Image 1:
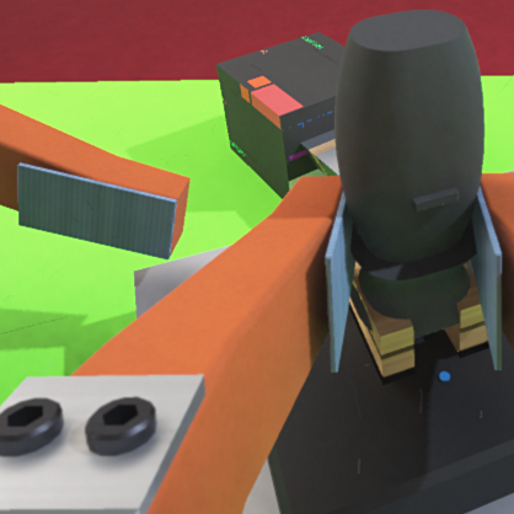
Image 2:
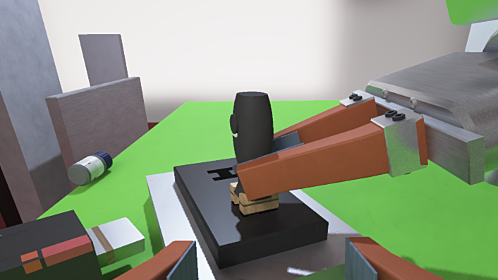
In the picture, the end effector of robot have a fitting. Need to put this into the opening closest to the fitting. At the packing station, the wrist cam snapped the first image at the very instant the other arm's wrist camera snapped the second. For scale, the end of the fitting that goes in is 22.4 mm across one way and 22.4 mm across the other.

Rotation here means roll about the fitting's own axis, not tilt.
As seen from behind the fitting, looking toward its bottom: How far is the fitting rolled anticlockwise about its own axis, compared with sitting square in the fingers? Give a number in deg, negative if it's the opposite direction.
22
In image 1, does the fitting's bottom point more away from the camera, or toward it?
away
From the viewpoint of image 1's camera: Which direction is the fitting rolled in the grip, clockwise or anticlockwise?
anticlockwise
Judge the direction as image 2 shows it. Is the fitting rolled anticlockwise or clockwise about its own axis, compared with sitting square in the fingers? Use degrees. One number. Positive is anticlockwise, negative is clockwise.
22
